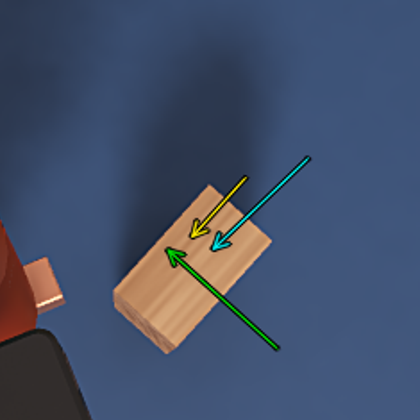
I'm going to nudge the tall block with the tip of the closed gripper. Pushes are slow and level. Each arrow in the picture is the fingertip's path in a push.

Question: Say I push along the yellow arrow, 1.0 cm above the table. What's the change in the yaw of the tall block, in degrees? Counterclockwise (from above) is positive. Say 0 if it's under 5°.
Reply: 11
